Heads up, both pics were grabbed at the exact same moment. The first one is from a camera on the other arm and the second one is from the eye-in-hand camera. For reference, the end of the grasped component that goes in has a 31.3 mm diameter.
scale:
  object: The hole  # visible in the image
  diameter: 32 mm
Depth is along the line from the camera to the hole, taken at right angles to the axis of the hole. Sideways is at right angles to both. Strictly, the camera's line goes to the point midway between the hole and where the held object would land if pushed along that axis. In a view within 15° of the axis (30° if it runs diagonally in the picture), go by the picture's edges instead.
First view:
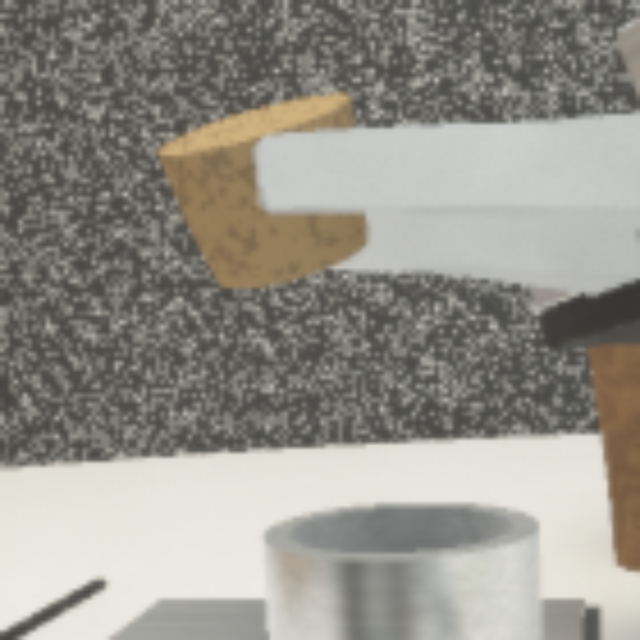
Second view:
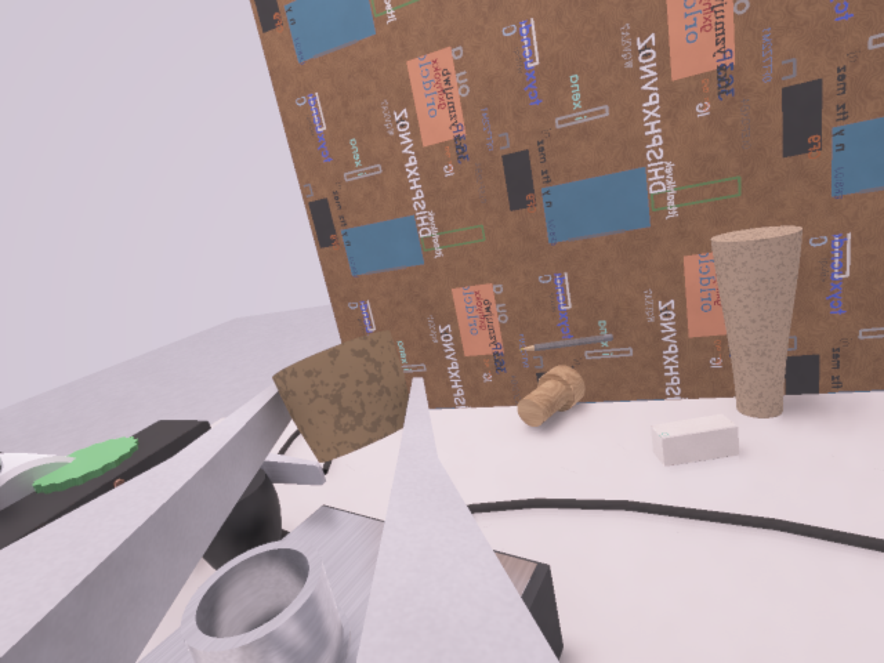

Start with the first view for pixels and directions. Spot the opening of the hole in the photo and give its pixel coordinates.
(400, 527)
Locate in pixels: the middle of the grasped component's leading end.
(292, 258)
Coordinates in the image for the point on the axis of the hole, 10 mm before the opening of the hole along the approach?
(397, 458)
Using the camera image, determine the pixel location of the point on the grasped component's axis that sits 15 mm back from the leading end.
(268, 177)
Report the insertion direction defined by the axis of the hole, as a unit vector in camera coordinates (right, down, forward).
[0.04, 0.97, 0.26]
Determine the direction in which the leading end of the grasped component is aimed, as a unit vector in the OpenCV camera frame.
[0.23, 0.81, 0.54]
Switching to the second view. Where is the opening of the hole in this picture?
(254, 588)
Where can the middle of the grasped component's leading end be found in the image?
(367, 440)
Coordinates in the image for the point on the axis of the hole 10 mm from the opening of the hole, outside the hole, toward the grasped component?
(244, 560)
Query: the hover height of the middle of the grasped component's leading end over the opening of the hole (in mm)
40
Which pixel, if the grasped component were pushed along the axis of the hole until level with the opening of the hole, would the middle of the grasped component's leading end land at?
(400, 562)
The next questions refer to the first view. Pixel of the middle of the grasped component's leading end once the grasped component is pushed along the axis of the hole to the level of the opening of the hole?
(304, 485)
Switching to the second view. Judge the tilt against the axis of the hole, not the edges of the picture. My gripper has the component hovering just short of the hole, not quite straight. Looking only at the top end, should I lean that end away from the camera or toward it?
Toward the camera.
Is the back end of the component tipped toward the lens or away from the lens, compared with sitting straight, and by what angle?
Away from the lens, 21°
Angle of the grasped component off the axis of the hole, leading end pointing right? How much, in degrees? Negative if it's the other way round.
+3
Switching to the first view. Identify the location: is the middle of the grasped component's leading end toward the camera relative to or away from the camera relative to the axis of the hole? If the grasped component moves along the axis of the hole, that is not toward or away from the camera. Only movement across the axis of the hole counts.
Away
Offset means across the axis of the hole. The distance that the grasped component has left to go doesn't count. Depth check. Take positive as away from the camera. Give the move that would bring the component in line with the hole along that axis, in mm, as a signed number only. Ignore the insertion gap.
-41
